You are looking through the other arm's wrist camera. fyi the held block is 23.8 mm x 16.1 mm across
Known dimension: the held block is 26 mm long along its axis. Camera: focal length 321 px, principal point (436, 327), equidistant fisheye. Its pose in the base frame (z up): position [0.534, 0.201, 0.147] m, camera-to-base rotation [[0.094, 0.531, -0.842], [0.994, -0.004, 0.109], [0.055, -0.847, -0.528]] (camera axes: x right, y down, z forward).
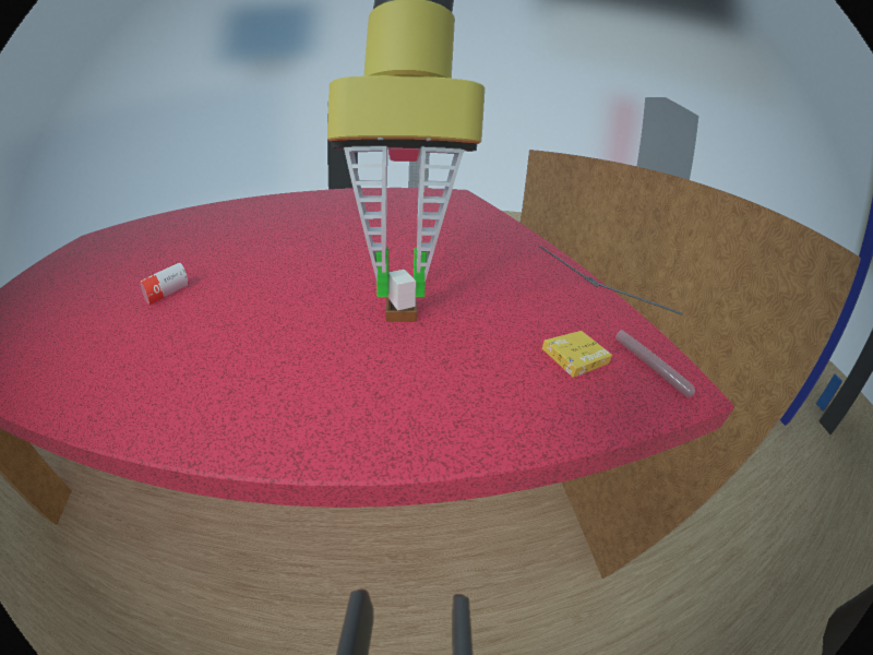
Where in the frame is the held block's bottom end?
(401, 302)
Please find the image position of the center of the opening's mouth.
(401, 302)
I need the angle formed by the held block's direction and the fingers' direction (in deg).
8°
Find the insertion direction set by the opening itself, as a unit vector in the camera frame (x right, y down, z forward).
[-0.05, 0.85, 0.53]
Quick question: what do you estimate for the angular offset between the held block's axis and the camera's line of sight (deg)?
58°
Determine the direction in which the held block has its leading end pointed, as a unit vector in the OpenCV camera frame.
[-0.06, 0.81, 0.59]
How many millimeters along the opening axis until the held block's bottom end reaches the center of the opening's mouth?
3.5 mm
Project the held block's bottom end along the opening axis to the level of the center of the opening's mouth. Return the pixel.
(401, 305)
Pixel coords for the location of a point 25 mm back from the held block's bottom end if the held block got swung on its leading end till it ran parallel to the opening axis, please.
(401, 276)
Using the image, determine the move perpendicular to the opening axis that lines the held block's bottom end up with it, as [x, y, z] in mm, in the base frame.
[-6.6, 0.0, 0.0]
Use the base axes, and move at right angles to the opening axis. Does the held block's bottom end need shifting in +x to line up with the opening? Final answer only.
no
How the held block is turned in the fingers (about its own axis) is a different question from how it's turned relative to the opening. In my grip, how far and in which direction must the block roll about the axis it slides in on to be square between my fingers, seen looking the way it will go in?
23° clockwise
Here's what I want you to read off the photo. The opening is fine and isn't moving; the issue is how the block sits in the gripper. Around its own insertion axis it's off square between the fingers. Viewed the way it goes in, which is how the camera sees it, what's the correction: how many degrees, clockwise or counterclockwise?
23 degrees clockwise
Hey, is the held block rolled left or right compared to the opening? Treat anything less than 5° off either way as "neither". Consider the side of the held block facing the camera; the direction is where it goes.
right
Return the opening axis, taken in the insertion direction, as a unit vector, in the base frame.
[0.00, 0.00, -1.00]
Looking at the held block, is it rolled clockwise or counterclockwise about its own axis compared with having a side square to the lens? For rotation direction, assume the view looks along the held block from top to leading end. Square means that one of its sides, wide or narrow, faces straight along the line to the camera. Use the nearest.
counterclockwise
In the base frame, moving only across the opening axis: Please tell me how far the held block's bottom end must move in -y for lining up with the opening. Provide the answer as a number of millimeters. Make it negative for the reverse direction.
0.0
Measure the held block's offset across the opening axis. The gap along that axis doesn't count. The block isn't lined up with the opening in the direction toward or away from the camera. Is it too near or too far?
Too near
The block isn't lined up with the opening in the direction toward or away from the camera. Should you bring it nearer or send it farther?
Farther
